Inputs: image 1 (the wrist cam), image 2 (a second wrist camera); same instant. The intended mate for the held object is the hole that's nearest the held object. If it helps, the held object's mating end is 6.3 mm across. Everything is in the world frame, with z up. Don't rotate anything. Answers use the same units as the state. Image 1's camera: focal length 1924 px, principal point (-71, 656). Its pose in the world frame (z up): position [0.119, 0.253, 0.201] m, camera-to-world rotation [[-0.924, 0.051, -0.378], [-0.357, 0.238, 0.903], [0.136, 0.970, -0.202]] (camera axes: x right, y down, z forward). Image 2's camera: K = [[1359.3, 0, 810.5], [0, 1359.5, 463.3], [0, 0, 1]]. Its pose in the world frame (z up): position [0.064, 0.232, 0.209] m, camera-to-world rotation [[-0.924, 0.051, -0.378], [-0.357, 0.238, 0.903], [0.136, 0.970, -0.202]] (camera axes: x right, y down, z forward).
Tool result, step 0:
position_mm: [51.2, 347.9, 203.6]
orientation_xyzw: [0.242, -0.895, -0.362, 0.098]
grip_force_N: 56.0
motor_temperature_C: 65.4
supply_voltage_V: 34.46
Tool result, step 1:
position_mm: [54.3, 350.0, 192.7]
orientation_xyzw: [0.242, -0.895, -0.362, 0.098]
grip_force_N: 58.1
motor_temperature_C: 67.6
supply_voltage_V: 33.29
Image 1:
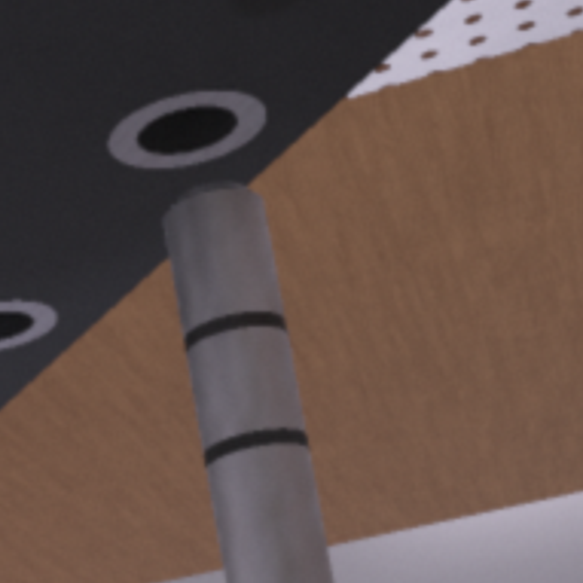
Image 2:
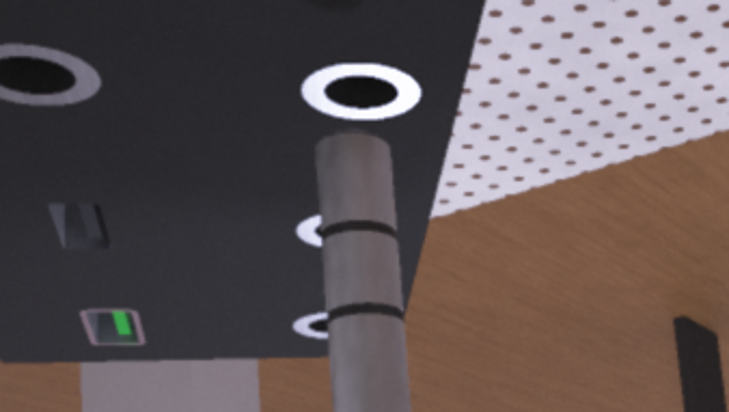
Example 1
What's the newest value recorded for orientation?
[0.242, -0.895, -0.362, 0.098]

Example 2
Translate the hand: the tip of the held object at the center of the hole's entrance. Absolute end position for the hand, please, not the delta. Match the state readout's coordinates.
[52.9, 353.5, 186.1]

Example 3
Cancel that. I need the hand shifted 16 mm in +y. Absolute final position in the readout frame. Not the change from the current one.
[54.3, 366.0, 192.7]
